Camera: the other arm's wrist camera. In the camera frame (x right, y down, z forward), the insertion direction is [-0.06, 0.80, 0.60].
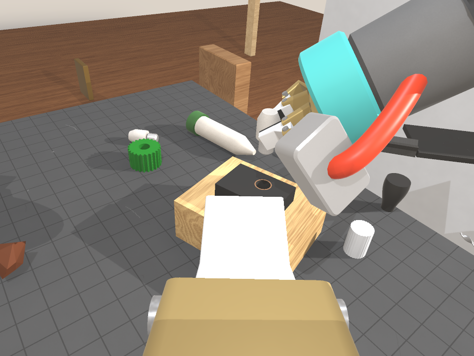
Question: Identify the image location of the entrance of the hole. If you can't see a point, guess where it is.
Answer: (263, 184)
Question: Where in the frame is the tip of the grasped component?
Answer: (265, 152)
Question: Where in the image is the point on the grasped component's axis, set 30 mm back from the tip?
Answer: (269, 119)
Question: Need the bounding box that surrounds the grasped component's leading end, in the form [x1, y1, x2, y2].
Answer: [260, 149, 270, 154]
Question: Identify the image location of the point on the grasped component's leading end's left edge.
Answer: (260, 151)
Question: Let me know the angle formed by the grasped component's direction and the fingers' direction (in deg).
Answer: 55 degrees
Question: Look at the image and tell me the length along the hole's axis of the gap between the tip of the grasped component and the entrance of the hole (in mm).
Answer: 34 mm
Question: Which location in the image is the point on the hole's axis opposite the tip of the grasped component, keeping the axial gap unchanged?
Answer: (267, 152)
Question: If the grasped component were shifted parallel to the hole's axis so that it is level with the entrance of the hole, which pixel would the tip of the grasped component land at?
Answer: (261, 184)
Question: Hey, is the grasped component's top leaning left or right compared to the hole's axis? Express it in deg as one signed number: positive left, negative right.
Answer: 1
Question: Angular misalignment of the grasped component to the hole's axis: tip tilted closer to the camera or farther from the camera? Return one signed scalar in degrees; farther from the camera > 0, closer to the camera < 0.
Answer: -1
